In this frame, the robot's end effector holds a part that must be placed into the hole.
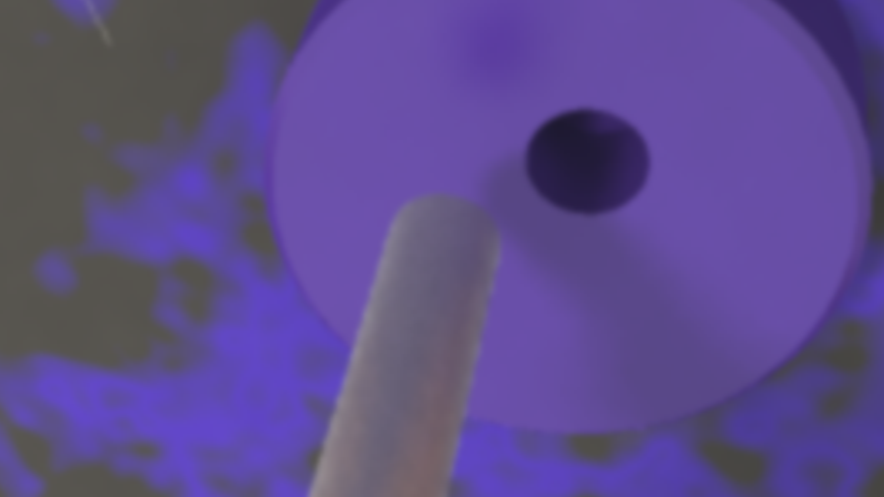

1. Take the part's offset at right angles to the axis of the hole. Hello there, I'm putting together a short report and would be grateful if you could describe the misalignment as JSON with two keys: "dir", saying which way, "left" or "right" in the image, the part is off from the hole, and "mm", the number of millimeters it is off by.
{"dir": "left", "mm": 12.7}
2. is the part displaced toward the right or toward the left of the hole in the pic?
toward the left
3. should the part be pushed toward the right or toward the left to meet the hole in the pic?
toward the right
